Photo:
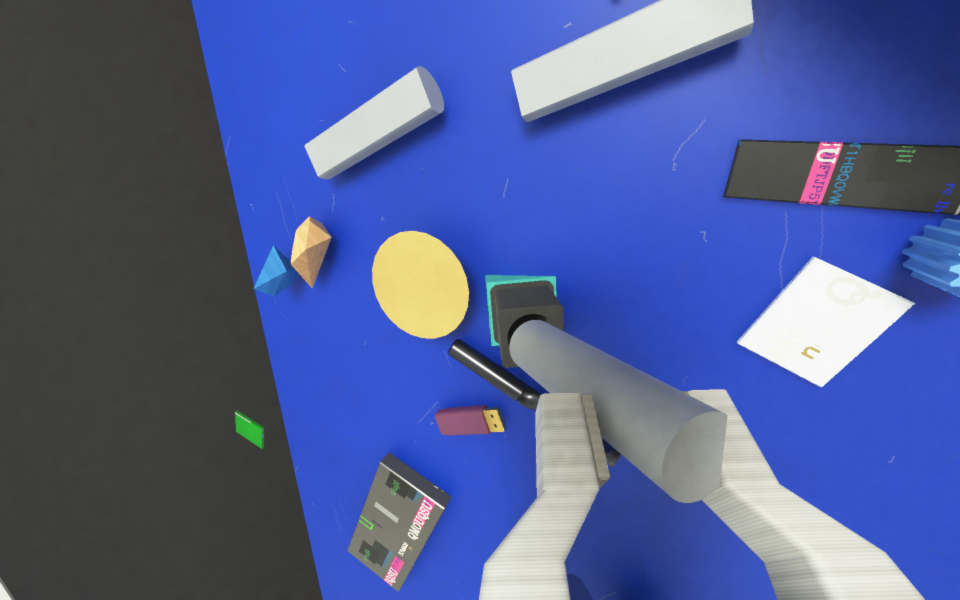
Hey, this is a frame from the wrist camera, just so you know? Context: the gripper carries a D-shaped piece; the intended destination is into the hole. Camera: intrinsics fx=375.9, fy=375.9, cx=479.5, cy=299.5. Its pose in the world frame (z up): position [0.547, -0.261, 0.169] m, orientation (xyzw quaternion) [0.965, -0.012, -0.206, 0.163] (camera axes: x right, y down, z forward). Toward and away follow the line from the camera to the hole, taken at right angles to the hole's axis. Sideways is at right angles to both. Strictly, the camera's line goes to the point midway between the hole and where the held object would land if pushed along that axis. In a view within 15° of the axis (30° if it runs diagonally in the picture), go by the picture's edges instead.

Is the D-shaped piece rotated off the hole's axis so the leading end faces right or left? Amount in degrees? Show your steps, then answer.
Leading end at (533, 344)
50 mm back along its center line: (621, 403)
If it were straight, that would be at (563, 429)
The difference has a component of 63.3 px right
At about 4.02 px/mm, that's 63.3 / 4.02 = 15.7 mm
Its back end leans asin(15.7 / 50) = 18° that way, so its leading end points left
=> left, 18 degrees

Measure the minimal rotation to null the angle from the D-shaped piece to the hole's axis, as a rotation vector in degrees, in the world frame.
[4, -18, -2]

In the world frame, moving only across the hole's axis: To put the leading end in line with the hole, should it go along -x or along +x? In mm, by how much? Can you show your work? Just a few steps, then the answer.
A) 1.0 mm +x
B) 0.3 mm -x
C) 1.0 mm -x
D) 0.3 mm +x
Move right ≈ 0.6 mm, along [0.88, 0.27, -0.40]
Move to the far side ≈ 1.9 mm, along [0.25, -0.96, -0.11]
x: 0.6 × 0.88 + 1.9 × 0.25 = 1.0 mm
=> A

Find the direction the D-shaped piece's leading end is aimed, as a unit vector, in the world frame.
[-0.67, -0.08, -0.74]

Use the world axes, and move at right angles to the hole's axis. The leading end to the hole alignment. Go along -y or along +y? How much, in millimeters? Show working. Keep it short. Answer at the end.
Move right ≈ 0.6 mm, along [0.88, 0.27, -0.40]
Move to the far side ≈ 1.9 mm, along [0.25, -0.96, -0.11]
y: 0.6 × 0.27 + 1.9 × -0.96 = -1.7 mm
=> -y, 1.7 mm

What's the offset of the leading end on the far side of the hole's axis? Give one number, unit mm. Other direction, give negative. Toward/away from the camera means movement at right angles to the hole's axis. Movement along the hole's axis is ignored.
-1.9

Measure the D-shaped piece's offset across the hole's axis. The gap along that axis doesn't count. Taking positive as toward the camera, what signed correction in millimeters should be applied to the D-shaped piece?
-1.9 mm

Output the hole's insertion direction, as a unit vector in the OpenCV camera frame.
[-0.02, -0.31, 0.95]

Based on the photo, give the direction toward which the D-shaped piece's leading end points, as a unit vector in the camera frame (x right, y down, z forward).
[-0.31, -0.19, 0.93]

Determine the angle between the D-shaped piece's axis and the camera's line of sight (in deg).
32 degrees

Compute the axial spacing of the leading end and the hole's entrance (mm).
10.4 mm

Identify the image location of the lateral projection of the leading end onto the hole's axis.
(536, 348)

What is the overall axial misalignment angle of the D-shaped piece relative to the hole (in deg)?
18 degrees
